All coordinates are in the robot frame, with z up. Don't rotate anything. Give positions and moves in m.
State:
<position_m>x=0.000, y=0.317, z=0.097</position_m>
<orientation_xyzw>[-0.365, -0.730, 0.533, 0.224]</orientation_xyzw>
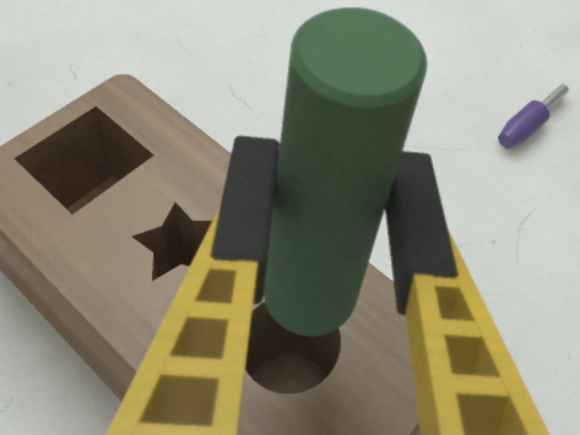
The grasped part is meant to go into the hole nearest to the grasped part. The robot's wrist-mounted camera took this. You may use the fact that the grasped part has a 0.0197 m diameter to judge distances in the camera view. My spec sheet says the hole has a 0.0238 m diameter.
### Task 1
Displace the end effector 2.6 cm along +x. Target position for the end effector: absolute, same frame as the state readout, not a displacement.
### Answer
x=0.026, y=0.317, z=0.097
